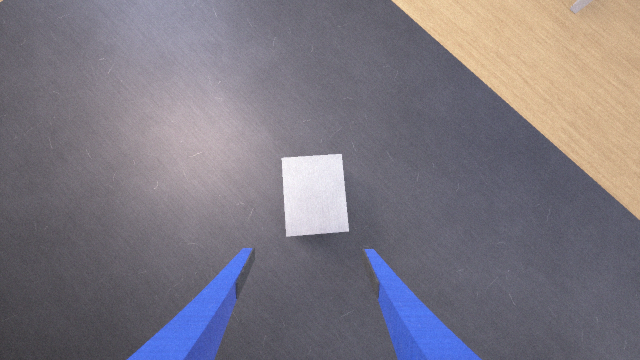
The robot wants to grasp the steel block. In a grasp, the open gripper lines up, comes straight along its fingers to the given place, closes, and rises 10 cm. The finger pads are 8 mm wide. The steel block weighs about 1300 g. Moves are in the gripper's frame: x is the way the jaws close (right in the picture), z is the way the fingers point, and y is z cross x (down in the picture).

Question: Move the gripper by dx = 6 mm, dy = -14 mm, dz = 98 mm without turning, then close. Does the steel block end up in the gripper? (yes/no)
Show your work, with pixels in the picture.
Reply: Open fingertips: [283, 189] and [348, 190]
Their height above the table: 16 mm
Way in: clear.
The fingers overlap it by 42 mm from their tips.
Width at the pads: 49 mm
Once gripped, the pads press on it head-on.
Weight: about 1300 g
Center of mass: [314, 197]
The pads can hold that.
Answer: yes

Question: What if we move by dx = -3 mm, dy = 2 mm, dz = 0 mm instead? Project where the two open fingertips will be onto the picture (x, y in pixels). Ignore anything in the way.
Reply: [250, 256] and [357, 257]

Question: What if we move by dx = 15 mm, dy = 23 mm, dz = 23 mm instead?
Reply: [285, 268] and [374, 268]

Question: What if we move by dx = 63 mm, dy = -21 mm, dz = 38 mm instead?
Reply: [355, 201] and [440, 202]

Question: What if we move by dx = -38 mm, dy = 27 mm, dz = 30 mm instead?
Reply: [208, 269] and [297, 269]

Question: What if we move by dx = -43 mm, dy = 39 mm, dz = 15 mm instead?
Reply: [194, 298] and [289, 298]

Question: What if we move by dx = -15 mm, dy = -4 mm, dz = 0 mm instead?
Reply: [228, 245] and [336, 246]

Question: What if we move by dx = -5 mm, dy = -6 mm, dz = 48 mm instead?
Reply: [261, 215] and [342, 216]

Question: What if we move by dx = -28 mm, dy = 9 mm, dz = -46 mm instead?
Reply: [157, 329] and [313, 329]
